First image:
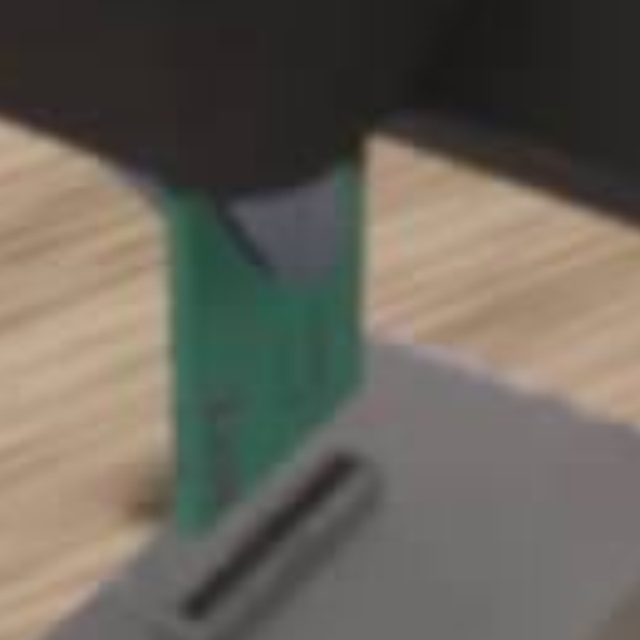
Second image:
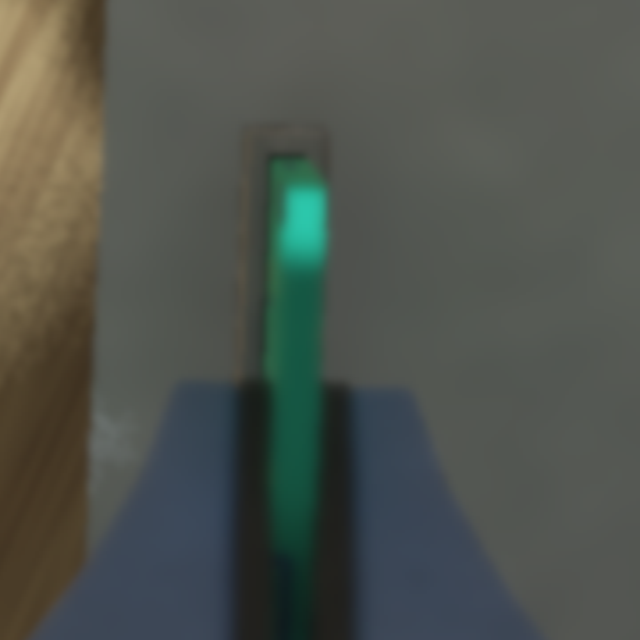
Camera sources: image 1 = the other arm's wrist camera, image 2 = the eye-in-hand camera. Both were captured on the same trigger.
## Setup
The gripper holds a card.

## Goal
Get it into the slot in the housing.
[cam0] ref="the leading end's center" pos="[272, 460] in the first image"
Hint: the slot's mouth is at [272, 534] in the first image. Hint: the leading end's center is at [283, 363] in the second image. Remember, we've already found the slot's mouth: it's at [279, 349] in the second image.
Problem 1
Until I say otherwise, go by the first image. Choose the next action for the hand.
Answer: It's lined up and straight, so slide it straight in.
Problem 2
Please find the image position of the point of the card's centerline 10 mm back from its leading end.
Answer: [271, 361]
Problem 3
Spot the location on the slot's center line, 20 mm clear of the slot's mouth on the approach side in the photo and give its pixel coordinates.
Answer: [270, 340]
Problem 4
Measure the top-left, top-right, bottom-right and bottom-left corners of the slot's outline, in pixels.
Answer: [174, 611], [340, 452], [363, 462], [198, 622]
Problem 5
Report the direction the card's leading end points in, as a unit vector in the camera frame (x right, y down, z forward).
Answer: [-0.04, 0.82, 0.56]
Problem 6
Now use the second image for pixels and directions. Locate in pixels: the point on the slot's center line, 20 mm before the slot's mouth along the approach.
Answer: [287, 389]
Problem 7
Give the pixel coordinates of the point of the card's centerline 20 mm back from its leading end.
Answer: [290, 406]
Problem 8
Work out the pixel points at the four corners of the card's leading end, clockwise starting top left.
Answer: [272, 159], [308, 160], [293, 568], [257, 566]
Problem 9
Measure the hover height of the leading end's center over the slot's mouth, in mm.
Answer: 7.9
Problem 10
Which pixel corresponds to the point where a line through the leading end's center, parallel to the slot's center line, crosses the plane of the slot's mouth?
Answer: [280, 349]
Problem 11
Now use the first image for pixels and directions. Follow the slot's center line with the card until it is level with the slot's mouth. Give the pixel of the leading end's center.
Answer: [272, 534]
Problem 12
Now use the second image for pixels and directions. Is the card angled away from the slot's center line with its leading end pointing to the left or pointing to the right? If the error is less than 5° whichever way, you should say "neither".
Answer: neither
